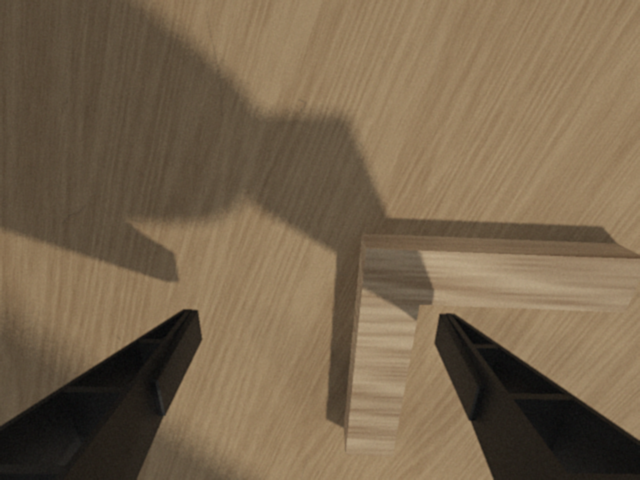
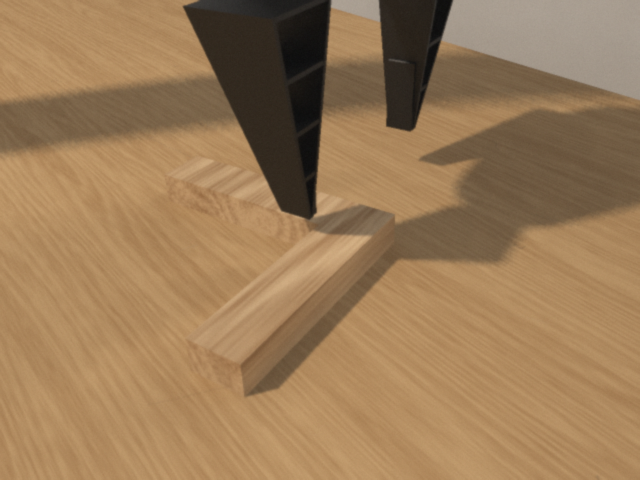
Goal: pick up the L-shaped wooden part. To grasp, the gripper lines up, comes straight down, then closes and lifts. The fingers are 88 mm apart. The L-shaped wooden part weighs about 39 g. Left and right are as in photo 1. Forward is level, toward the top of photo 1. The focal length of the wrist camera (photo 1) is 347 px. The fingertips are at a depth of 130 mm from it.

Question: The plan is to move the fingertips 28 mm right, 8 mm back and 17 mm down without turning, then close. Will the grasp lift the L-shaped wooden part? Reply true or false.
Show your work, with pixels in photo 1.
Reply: Open fingertips: (280, 315) and (485, 319)
Their height above the table: 6 mm
Way in: clear.
The fingers overlap it by 9 mm from their tips.
Width at the pads: 22 mm
Once gripped, the pads press on it head-on.
Weight: about 39 g
Center of mass: (434, 323), 22 mm horizontally from the middle of where it's gripped
The pads can hold that.
Answer: true
